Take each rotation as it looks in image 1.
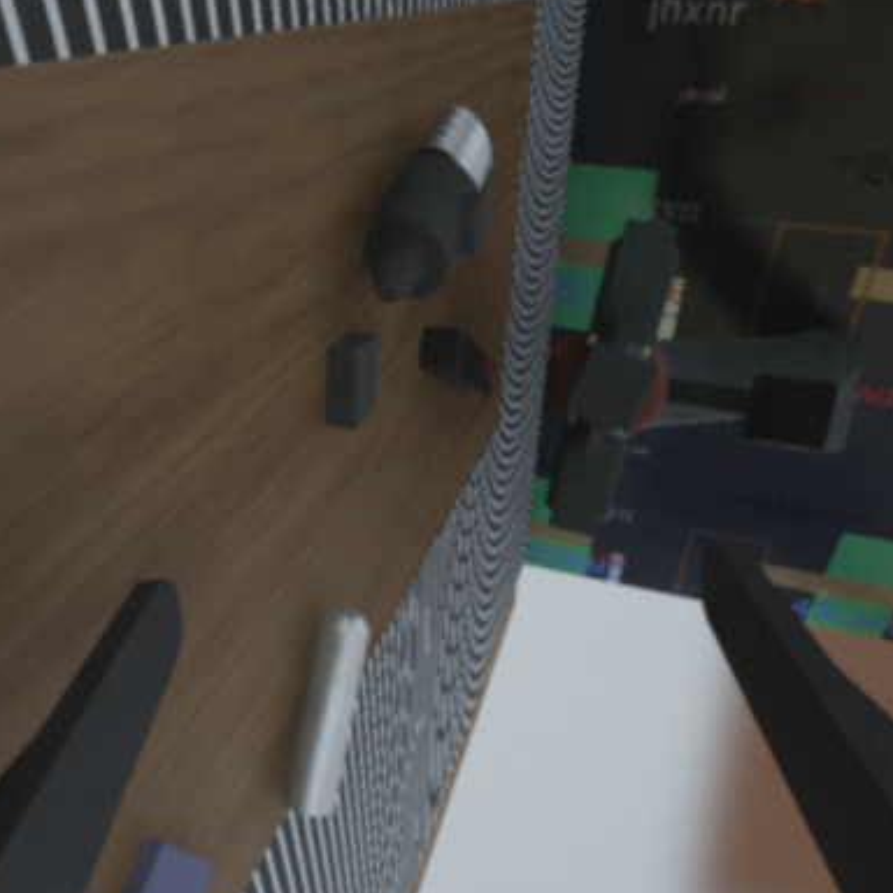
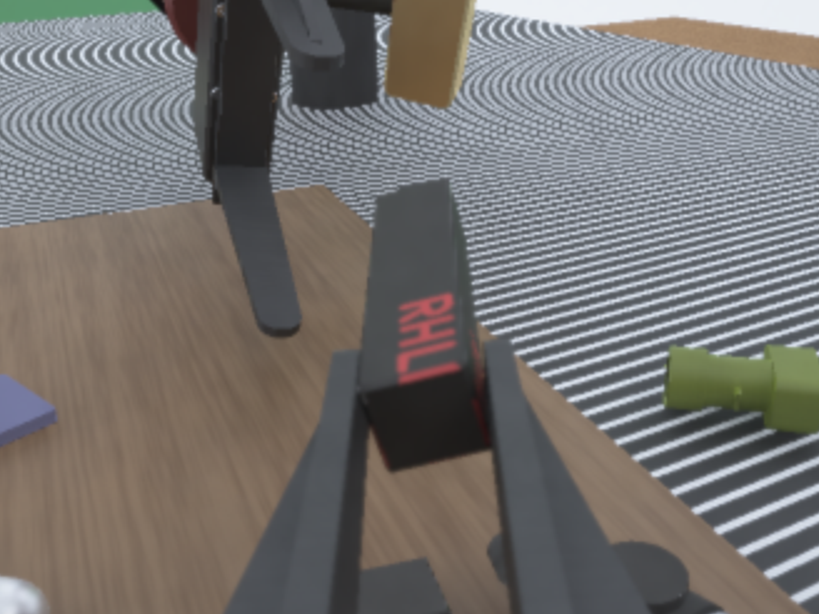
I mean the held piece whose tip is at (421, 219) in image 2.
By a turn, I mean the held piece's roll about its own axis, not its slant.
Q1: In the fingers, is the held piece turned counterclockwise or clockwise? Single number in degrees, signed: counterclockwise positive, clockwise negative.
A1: -12
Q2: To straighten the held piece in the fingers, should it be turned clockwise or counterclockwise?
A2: Counterclockwise
